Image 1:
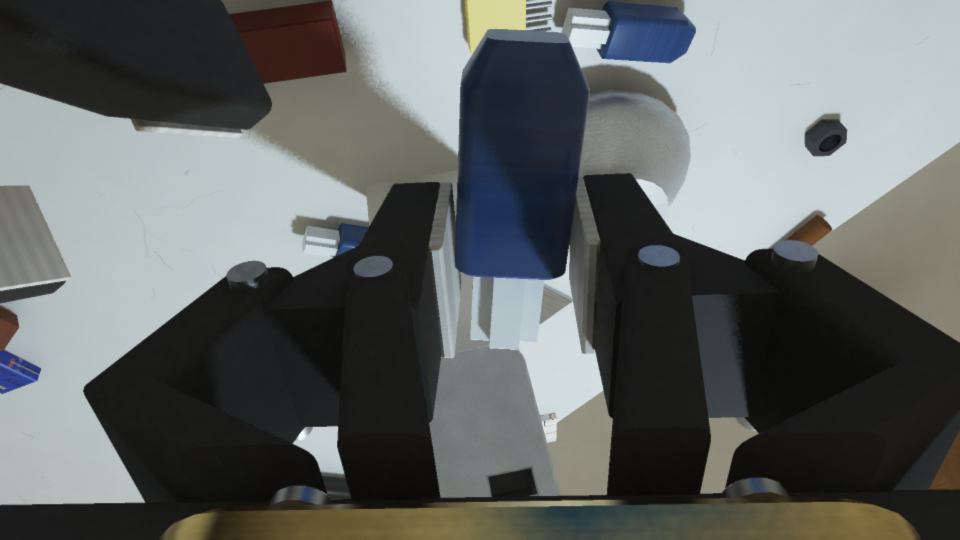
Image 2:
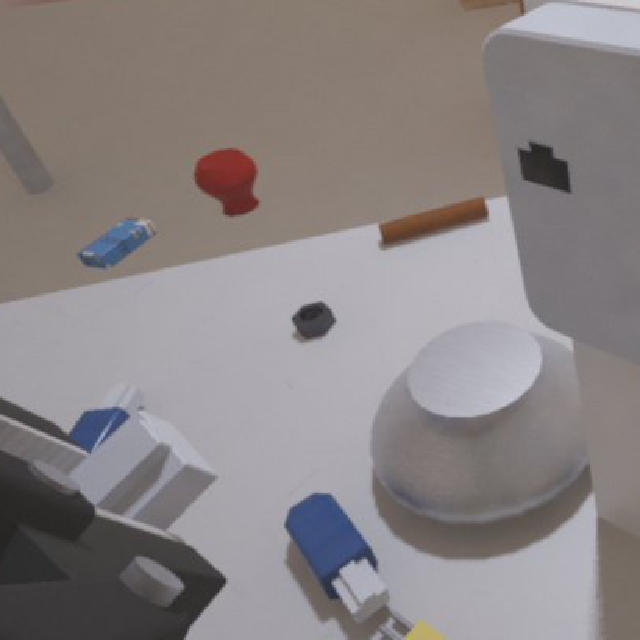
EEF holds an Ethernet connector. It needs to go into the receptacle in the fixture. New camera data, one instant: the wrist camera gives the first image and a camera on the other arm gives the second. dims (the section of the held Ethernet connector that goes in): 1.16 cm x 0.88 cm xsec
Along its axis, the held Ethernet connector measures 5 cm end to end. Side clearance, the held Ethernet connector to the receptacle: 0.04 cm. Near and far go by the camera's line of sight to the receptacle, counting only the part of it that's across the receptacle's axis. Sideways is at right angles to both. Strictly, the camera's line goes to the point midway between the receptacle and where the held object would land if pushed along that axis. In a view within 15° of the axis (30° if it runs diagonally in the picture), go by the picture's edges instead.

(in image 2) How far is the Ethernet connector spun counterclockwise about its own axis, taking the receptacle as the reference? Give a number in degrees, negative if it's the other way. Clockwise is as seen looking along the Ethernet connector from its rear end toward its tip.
-11
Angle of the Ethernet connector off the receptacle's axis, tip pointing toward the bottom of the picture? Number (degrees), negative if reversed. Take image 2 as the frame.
-8
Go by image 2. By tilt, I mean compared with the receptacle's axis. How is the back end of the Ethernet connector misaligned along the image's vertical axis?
Tilted down
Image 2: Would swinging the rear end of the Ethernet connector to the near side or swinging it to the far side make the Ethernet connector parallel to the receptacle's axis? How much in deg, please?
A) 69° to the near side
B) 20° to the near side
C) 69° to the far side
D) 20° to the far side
B
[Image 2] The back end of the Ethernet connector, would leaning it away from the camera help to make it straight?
No
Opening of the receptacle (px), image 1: (512, 485)
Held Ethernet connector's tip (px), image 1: (503, 330)
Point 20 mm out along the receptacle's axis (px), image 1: (510, 457)
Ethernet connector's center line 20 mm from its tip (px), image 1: (511, 230)
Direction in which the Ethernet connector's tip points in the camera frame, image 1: [-0.05, 0.87, 0.49]
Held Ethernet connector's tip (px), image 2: (179, 442)
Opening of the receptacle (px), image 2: (544, 170)
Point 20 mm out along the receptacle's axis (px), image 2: (478, 220)
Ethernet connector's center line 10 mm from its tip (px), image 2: (114, 506)
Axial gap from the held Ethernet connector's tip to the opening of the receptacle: 78.0 mm
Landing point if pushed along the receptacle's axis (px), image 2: (543, 170)
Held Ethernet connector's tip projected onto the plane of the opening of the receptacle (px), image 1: (513, 484)
